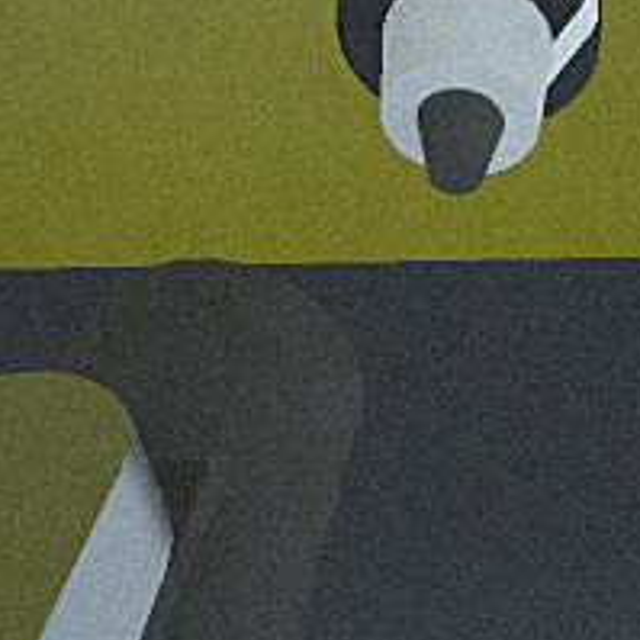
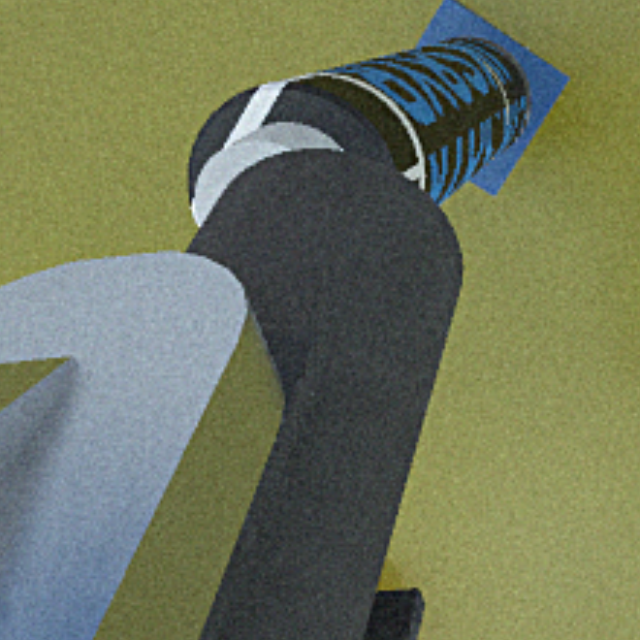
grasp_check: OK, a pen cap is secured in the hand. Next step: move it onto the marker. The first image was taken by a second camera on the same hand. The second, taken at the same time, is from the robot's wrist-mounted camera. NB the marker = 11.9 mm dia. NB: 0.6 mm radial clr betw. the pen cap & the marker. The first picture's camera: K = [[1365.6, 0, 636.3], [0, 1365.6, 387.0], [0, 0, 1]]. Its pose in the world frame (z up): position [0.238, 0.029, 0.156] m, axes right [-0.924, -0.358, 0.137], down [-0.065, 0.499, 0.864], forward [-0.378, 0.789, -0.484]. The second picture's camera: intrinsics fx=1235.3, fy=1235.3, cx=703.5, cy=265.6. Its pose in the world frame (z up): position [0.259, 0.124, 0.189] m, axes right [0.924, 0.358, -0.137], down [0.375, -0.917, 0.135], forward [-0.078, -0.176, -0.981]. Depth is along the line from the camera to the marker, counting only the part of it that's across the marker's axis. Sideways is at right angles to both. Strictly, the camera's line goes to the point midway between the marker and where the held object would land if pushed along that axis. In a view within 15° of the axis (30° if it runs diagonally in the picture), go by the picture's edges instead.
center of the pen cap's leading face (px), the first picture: [225, 377]
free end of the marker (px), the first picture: [455, 176]
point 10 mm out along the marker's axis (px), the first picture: [443, 296]
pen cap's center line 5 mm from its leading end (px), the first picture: [203, 426]
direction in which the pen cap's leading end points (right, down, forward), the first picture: [0.00, -0.56, 0.83]
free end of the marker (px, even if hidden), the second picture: [236, 217]
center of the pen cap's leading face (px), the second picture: [338, 255]
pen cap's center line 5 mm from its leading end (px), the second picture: [319, 300]
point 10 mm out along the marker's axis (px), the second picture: [184, 243]
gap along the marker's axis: 15.7 mm
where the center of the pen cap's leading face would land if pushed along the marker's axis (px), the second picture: [397, 211]
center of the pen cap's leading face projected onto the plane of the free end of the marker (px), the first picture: [265, 181]
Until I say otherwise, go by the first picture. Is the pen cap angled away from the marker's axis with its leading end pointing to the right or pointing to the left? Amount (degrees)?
right, 6 degrees
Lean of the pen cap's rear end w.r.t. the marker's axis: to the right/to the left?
left
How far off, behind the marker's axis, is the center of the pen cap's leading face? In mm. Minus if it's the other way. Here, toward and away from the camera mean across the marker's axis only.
3.7
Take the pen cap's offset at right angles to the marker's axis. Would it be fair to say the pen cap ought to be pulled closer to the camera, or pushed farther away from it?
pulled
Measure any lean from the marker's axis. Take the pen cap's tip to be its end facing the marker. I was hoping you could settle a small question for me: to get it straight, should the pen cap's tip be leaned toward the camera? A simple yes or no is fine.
Yes
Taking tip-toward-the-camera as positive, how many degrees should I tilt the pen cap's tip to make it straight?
21 degrees
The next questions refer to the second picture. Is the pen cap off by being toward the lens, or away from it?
Toward the lens, 11.0 mm.
